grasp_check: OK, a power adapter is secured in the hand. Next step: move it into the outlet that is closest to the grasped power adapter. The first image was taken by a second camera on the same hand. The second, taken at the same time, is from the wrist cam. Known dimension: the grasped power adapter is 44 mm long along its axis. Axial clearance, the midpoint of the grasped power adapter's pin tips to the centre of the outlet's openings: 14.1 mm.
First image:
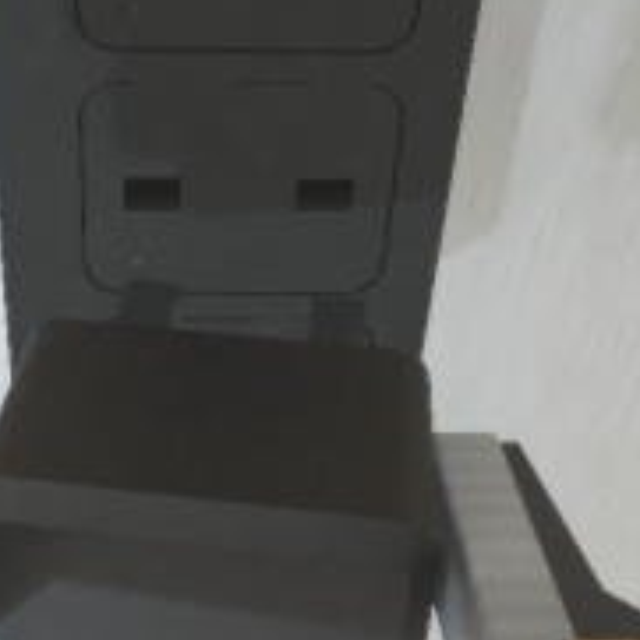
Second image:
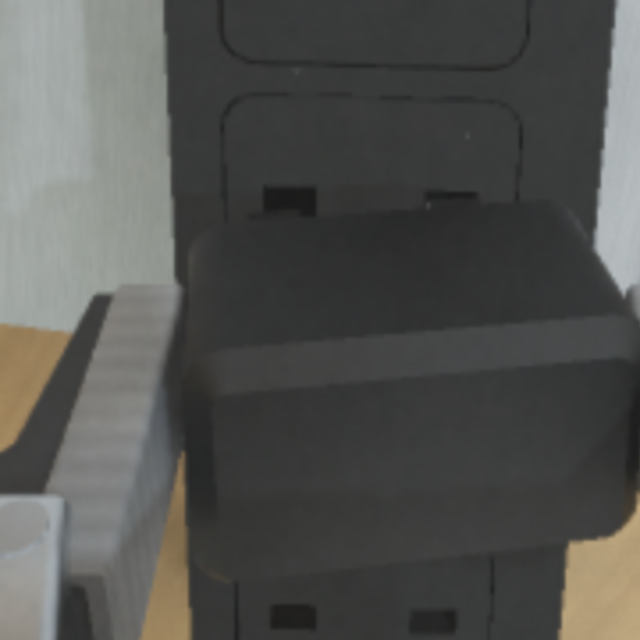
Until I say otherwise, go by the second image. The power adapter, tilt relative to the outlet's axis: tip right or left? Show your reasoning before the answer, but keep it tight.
Tip at (364,217)
30 mm back along its center line: (401,367)
If it were straight, that would be at (350,370)
The difference has a component of 50.9 px right
At about 10.33 px/mm, that's 50.9 / 10.33 = 4.9 mm
Its tail end leans asin(4.9 / 30) = 9° that way, so its tip points left
So: Left
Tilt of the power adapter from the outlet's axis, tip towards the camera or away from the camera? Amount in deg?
Away, 1°
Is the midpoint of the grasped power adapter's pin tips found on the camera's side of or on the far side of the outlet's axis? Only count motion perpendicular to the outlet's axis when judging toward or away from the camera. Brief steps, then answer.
The second image: tip at (364,217), outlet at (370,205)
The first image: tip at (245,299), outlet at (238,194)
Let g be the gap along the axis, d the offset away from the second image's camera, and s the offset to the right in the second image
s ≈ -0.6 mm
In the second image it looks 1.5 mm out along the axis: 0.48 g + 0.88 d = 1.5
In the first image it looks 12.6 mm out along the axis: 0.54 g - 0.82 d - 0.16 s = 12.6
Solving: g = 14.1 mm, d = -6.0 mm
So: Camera's side
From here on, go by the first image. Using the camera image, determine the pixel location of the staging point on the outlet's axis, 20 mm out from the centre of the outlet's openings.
(248,290)
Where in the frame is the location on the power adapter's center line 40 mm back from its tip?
(198,577)
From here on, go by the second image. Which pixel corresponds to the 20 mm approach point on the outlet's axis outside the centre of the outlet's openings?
(363,286)
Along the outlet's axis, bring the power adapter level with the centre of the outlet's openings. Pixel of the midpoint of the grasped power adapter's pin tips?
(368,165)
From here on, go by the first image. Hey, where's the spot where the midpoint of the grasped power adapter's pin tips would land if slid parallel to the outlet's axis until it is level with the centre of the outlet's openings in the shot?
(238,232)
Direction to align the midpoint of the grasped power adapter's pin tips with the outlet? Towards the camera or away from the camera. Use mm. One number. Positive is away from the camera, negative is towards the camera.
-5.9
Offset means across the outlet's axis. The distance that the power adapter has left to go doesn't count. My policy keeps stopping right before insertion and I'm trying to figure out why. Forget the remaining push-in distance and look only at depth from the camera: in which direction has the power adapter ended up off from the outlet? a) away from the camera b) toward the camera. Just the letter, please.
a
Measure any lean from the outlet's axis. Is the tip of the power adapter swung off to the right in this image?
Yes.
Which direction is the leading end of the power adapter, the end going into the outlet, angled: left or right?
right
